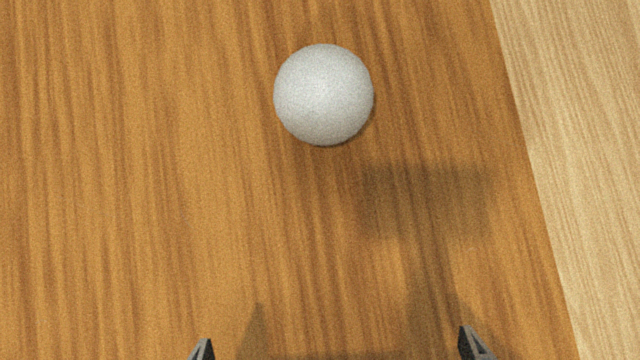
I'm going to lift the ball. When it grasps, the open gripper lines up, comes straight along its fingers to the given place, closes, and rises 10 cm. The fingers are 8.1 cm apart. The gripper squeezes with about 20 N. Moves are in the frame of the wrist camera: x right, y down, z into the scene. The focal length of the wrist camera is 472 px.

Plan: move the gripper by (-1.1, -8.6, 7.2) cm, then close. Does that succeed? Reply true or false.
true

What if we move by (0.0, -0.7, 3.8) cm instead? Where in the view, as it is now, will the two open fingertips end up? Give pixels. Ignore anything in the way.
(233, 298) and (431, 288)

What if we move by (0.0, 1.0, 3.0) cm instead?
(230, 346) and (435, 336)

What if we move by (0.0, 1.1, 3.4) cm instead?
(232, 345) and (433, 335)
